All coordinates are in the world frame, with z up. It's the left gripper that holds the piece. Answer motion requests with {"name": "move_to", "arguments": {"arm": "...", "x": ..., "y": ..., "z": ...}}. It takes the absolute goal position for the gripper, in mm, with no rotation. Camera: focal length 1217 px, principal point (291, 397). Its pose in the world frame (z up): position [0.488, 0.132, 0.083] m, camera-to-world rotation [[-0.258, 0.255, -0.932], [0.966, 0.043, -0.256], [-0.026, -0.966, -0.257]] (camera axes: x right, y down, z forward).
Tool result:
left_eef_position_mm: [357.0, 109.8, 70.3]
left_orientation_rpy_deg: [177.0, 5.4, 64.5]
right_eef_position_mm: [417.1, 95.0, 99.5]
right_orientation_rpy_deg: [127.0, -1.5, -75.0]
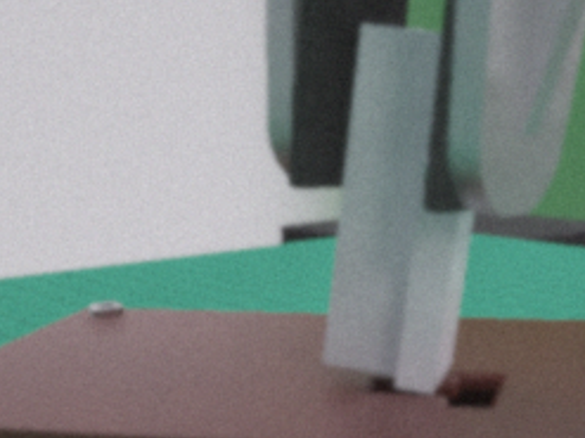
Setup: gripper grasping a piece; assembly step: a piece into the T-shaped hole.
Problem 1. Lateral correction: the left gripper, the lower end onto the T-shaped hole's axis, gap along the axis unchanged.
{"name": "move_to", "arguments": {"arm": "left", "x": 360.4, "y": 115.7, "z": 70.3}}
